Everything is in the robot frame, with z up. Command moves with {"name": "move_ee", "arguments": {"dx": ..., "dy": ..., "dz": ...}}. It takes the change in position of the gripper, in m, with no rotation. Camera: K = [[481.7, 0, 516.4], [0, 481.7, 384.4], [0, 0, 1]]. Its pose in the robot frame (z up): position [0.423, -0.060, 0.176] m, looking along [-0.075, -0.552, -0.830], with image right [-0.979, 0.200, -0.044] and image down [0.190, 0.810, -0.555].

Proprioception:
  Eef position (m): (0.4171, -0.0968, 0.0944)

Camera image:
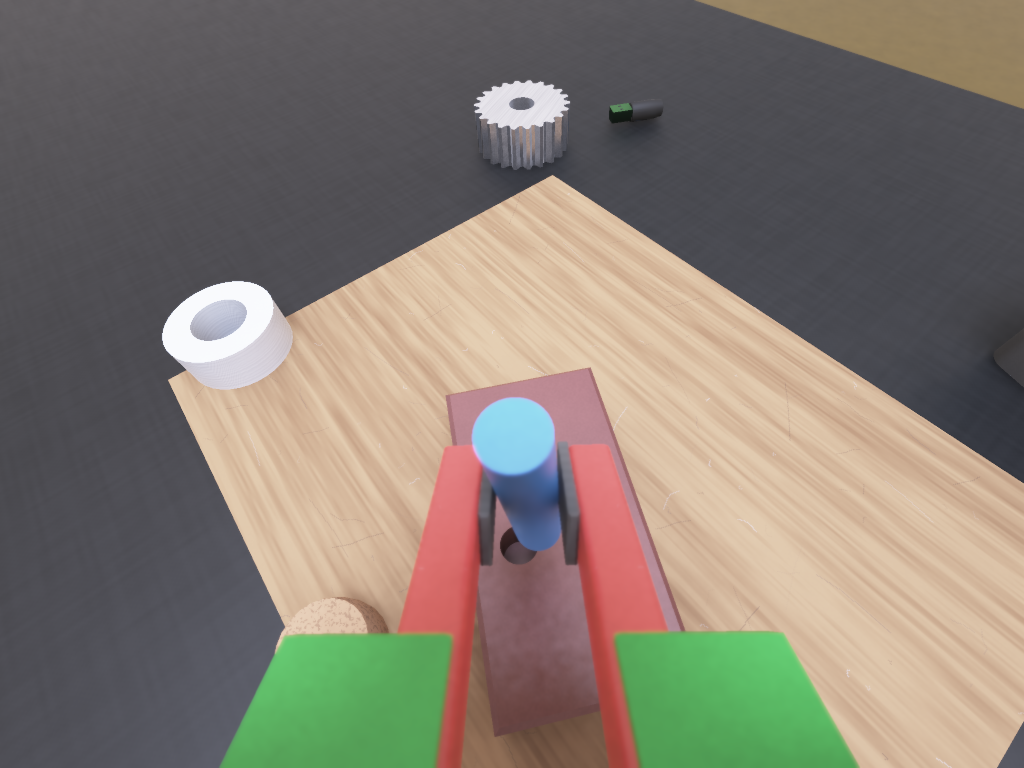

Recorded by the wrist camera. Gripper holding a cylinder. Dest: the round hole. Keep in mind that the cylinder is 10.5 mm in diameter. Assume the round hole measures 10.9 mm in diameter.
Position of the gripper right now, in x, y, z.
(0.4171, -0.0968, 0.0944)
